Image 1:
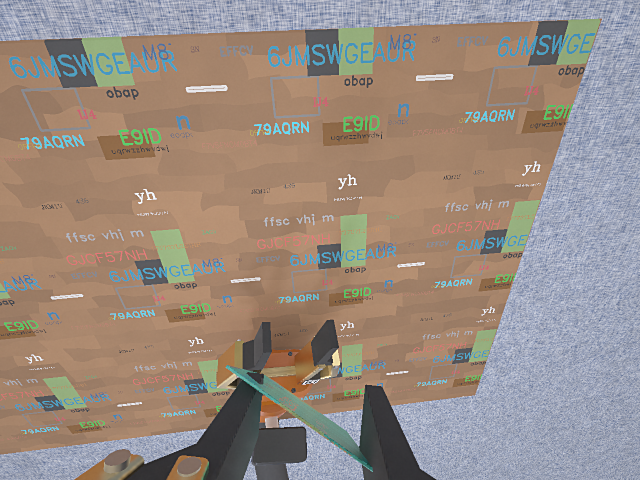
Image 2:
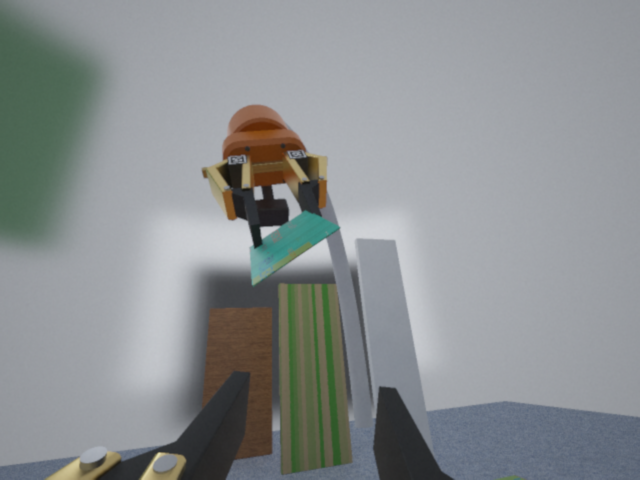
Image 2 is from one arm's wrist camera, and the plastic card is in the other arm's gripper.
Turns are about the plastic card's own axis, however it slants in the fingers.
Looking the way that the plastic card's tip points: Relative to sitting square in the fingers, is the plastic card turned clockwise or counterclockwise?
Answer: clockwise

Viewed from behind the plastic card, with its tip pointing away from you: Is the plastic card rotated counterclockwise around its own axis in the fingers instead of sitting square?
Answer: no
